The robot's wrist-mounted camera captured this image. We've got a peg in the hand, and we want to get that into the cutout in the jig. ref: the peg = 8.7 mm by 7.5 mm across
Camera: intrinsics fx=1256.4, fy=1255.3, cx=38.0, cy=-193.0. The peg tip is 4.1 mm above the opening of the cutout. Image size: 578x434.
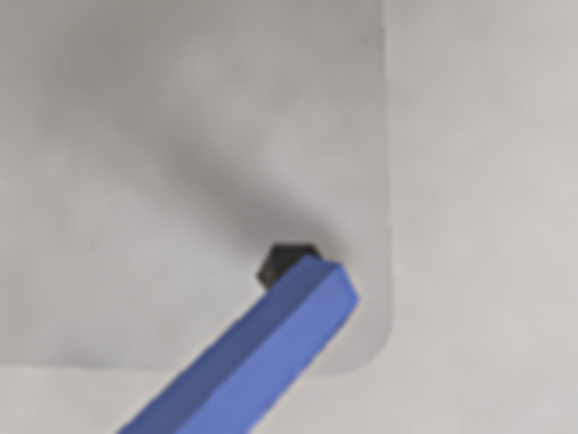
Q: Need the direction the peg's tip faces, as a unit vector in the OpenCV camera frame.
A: [0.55, -0.05, 0.83]

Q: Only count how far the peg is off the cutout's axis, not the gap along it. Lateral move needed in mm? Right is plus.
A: -3.1 mm

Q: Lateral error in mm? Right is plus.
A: 3.1 mm

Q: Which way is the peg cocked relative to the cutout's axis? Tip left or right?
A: Right

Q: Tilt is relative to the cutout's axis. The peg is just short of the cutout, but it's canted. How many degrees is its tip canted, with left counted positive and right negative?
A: -23.9°

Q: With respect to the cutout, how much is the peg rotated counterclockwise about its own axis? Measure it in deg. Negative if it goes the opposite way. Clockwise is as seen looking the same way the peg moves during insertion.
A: -1.8

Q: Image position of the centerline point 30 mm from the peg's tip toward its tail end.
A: (210, 408)

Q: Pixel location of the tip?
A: (323, 291)

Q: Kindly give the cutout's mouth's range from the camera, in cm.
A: 16.2 cm

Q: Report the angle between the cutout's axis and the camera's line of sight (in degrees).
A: 22.6°

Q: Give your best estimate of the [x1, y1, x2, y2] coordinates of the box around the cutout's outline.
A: [257, 243, 333, 311]

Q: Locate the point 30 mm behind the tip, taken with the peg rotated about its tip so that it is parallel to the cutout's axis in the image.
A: (344, 429)

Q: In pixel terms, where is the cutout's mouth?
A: (295, 277)

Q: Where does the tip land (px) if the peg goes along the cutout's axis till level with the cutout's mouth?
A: (321, 276)

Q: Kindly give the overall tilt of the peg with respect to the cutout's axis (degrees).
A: 24.0°
